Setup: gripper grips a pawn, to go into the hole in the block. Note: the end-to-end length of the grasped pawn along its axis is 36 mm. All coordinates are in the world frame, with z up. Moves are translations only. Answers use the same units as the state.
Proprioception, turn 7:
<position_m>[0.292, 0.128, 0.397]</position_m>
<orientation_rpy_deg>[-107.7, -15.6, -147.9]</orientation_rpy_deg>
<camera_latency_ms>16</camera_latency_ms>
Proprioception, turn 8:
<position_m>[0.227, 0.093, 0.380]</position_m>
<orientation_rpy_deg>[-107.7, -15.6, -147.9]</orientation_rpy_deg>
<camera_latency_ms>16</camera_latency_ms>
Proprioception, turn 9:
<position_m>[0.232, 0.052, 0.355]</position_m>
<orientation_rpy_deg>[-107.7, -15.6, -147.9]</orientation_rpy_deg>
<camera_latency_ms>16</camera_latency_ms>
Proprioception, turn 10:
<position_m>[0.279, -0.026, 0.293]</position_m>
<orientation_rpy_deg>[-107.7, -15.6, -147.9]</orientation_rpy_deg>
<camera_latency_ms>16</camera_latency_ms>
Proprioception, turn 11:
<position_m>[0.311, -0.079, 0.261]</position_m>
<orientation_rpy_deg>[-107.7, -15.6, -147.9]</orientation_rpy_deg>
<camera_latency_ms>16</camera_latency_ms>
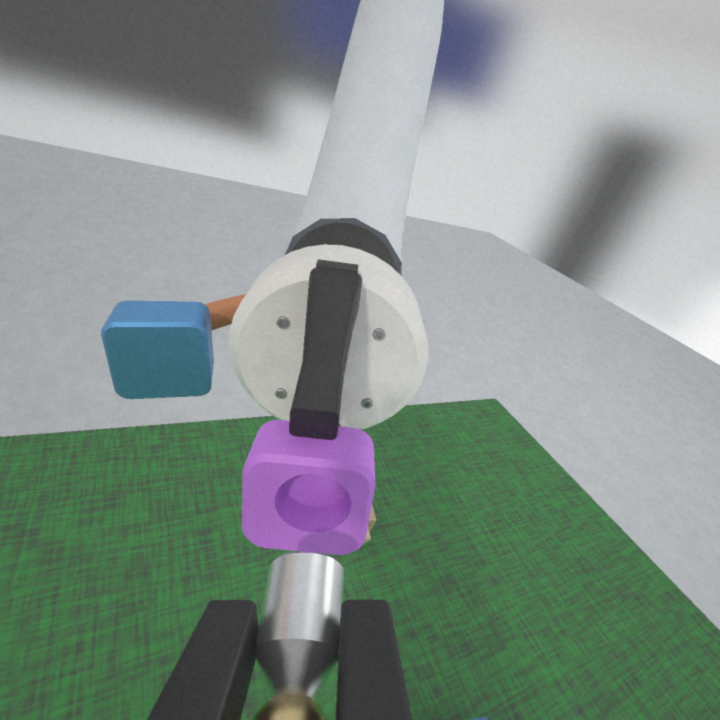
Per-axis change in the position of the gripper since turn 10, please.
[0.032, -0.053, -0.032]
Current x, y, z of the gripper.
[0.311, -0.079, 0.261]
